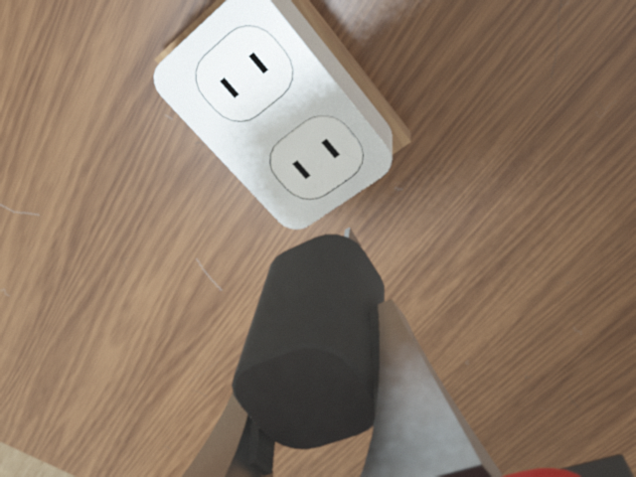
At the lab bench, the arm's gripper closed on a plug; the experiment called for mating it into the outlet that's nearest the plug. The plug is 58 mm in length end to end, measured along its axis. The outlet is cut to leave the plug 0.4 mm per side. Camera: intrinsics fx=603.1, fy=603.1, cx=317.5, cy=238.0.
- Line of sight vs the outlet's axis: 24.7°
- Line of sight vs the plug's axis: 32.2°
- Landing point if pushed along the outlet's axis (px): [344, 179]

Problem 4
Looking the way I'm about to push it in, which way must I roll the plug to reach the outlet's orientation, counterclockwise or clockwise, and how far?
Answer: Counterclockwise, 8.7°.
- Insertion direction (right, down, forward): [0.11, -0.52, 0.85]
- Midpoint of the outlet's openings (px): [315, 159]
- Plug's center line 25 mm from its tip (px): [323, 299]
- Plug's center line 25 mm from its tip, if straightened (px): [324, 300]
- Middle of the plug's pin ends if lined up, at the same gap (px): [298, 222]

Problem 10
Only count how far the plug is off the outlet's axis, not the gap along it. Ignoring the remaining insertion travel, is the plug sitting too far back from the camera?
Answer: Yes.

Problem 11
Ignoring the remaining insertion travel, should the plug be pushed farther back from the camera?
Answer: No.

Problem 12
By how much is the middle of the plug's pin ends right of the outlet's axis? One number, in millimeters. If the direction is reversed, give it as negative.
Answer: 11

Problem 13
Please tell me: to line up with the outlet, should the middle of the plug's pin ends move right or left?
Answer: Left
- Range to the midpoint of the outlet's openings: 20.2 cm
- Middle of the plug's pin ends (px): [333, 245]
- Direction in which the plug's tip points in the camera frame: [0.11, -0.51, 0.85]
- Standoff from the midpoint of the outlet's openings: 43 mm
